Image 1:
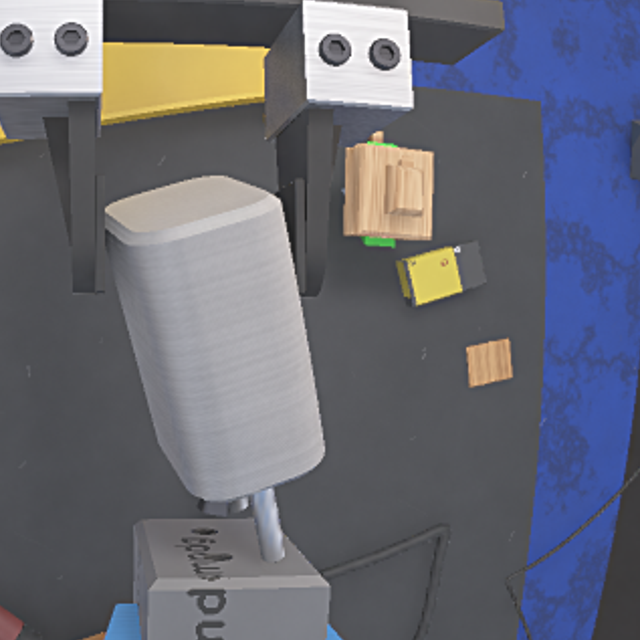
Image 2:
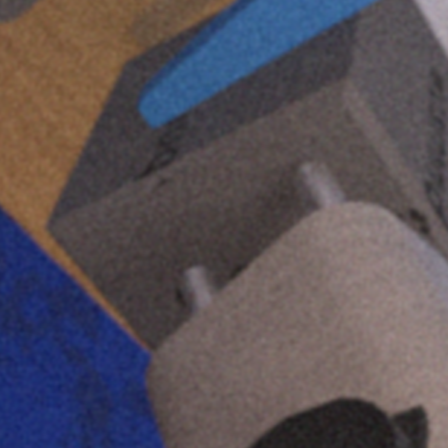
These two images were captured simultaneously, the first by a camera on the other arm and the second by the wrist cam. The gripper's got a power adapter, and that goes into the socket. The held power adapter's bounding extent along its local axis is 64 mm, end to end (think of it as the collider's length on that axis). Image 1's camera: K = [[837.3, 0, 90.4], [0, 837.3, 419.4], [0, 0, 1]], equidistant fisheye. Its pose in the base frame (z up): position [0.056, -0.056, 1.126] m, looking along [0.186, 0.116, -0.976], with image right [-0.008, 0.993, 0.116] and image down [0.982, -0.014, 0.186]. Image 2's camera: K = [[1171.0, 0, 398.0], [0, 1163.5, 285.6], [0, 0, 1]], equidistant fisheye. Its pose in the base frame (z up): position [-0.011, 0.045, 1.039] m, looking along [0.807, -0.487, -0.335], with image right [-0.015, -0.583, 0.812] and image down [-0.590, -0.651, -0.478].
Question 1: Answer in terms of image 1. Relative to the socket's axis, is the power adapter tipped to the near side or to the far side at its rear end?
near side

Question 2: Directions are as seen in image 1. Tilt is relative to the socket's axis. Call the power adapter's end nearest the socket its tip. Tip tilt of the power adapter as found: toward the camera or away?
As found, the tip is tilted 22° away from the camera.

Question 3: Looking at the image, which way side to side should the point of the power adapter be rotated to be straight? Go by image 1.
Left

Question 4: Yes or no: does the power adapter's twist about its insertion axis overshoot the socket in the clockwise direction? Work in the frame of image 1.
No

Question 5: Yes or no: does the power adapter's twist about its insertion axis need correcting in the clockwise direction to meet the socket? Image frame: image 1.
Yes

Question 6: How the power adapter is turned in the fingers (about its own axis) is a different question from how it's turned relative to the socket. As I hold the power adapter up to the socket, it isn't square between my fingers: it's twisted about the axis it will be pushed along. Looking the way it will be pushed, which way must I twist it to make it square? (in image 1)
Clockwise

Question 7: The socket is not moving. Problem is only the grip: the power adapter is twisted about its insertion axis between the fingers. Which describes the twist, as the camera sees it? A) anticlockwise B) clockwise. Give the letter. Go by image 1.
A

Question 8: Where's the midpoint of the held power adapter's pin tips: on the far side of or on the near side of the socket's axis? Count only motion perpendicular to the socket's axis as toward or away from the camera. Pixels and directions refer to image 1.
near side

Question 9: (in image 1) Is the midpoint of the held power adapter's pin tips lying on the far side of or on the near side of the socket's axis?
near side

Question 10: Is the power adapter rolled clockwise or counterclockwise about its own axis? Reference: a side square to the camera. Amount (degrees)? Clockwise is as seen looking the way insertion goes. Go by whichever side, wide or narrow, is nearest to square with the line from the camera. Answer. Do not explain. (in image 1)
counterclockwise, 14°
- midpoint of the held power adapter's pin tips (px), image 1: x=255, y=530
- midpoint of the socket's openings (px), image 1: x=210, y=543
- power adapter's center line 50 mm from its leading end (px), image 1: x=201, y=281
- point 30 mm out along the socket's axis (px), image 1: x=214, y=389
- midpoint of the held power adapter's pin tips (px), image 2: x=252, y=227
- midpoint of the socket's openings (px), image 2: x=255, y=268
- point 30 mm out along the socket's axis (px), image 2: x=217, y=438
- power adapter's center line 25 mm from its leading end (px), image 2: x=319, y=370
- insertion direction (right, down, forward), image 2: [0.04, -0.62, 0.78]
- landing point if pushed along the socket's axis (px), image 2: x=256, y=209
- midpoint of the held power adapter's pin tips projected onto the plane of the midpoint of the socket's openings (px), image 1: x=254, y=549

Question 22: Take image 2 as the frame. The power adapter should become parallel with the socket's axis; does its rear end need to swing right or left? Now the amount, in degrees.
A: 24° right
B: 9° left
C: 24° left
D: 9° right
C

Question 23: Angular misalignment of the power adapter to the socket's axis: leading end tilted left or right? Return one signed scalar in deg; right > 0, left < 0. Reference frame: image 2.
-24
